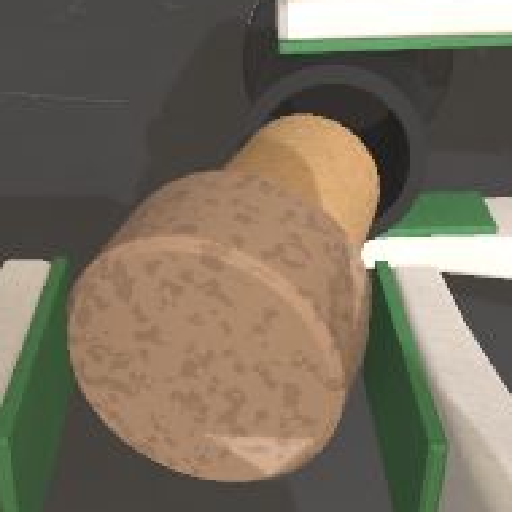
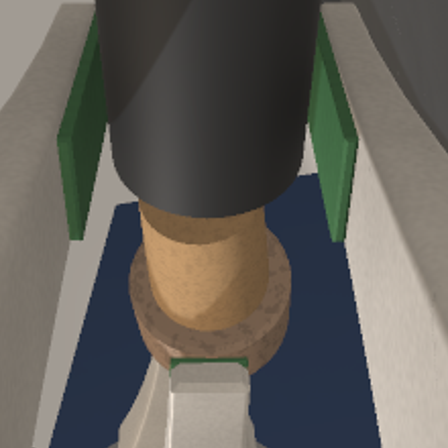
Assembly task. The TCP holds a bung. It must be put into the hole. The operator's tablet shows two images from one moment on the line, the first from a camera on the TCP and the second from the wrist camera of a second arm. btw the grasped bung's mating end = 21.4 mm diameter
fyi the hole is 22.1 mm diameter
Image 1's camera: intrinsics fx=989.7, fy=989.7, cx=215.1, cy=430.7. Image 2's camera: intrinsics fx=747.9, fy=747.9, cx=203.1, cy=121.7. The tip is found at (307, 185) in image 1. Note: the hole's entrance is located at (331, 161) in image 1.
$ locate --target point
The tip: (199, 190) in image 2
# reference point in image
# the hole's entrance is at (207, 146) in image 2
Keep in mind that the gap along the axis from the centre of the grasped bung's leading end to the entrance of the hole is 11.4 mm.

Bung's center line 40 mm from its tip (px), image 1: (208, 353)
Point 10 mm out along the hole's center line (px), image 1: (326, 189)
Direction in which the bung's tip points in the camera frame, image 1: [0.32, -0.61, 0.72]
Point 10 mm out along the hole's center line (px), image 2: (207, 195)
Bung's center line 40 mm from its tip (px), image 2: (212, 302)
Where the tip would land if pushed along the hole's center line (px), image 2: (199, 135)
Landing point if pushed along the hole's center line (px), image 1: (313, 153)
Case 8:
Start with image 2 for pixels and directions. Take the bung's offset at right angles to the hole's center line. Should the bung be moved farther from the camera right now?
No
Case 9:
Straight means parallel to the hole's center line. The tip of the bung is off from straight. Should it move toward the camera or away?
away
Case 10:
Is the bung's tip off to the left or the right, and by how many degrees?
The left, 3°
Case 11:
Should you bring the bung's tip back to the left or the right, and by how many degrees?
The right, 3°
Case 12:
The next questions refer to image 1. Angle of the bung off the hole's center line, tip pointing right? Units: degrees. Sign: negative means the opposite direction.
10
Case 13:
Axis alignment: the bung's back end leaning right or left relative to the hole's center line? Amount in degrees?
Left, 10°
